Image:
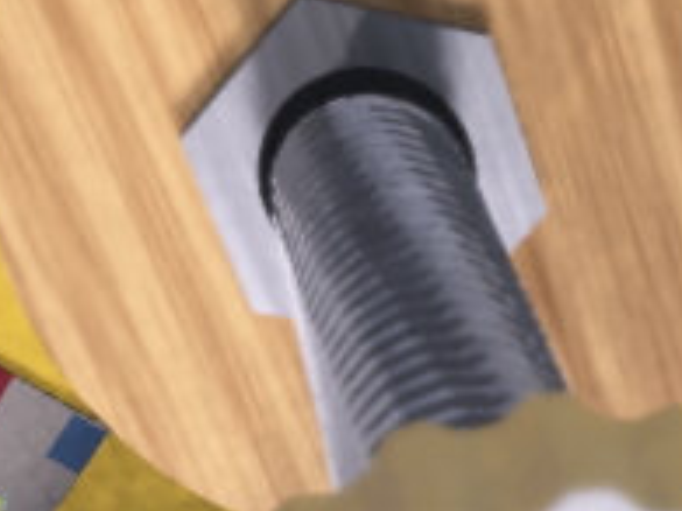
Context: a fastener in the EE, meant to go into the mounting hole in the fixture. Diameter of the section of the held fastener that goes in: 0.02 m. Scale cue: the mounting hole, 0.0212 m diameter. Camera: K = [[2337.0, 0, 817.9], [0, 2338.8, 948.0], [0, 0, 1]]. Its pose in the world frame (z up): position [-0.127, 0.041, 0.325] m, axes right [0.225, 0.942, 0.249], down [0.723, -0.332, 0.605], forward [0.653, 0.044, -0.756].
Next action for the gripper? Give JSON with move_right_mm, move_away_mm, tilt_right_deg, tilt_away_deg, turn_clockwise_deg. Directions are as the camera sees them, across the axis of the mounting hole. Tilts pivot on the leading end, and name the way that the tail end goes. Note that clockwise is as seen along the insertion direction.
{"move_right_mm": 0.2, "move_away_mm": -1.3, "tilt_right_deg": -1, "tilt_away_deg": 2, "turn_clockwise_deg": 0}
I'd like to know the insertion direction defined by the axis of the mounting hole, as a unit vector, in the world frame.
[0.00, 0.00, -1.00]
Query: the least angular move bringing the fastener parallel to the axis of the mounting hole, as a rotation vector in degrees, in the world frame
[1, 2, 0]
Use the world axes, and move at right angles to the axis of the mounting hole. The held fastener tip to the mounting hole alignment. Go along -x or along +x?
-x
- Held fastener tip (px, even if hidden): (370,192)
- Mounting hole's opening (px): (368,177)
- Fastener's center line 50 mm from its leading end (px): (437,393)
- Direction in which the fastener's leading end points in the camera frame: [-0.26, -0.58, 0.78]
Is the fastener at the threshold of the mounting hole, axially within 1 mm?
Yes
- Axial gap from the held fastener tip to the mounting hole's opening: 0.0 cm
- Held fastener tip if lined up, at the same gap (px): (369,179)
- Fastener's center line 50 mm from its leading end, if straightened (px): (434,414)
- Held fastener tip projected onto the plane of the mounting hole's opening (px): (370,191)
